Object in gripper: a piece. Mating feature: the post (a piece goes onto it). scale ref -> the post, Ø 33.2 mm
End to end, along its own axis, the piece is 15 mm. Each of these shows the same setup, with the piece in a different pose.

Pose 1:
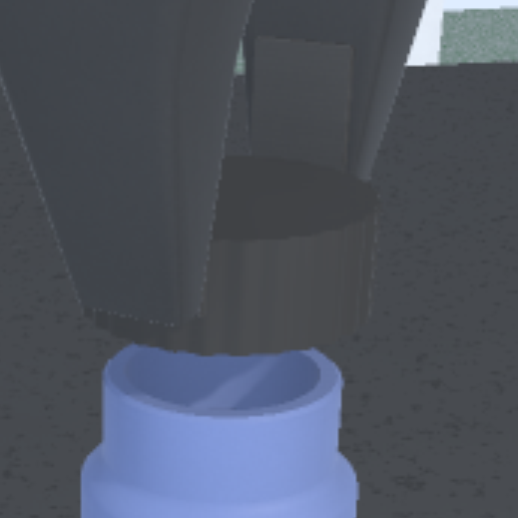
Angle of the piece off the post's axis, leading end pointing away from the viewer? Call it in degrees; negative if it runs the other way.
0
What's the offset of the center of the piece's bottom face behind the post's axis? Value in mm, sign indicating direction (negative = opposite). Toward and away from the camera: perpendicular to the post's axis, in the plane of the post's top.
0.0
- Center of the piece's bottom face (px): [224, 302]
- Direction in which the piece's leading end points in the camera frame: [0.03, 0.90, 0.44]

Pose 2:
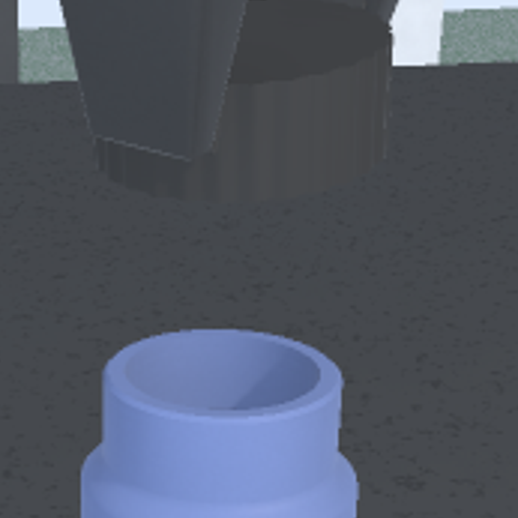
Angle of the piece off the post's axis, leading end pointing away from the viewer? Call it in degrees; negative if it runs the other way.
5
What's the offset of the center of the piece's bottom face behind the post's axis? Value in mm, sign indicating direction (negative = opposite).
8.2
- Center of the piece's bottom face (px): [238, 147]
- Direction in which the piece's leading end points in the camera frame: [0.09, 0.85, 0.51]

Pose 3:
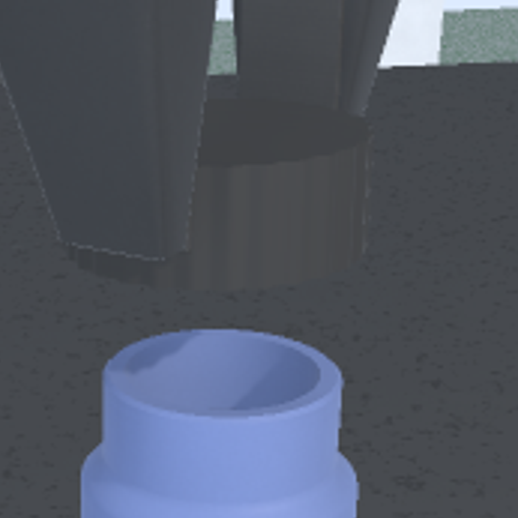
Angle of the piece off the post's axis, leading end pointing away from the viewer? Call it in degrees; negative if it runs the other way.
-2
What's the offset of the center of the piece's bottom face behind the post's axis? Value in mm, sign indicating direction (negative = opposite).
-4.6
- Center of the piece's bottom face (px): [213, 244]
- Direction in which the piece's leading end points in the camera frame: [0.04, 0.91, 0.41]
